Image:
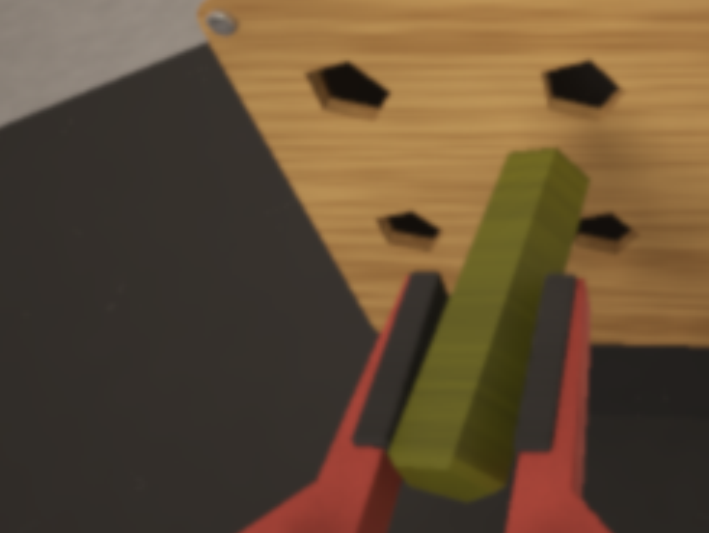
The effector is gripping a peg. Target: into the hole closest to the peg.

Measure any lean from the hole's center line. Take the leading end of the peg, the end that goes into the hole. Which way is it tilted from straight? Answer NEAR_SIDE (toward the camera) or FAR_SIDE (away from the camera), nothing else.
NEAR_SIDE
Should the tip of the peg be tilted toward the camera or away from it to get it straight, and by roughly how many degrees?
Away from the camera, 4°
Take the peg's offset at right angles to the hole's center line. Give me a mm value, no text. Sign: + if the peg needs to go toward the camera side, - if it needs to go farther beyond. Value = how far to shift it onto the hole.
2
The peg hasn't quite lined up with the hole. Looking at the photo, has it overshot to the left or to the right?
It has overshot to the left.
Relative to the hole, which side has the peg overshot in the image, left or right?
Left
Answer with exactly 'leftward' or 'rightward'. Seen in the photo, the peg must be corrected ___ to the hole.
rightward
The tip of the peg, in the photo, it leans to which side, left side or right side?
right
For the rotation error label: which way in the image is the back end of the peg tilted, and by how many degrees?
Left, 6°
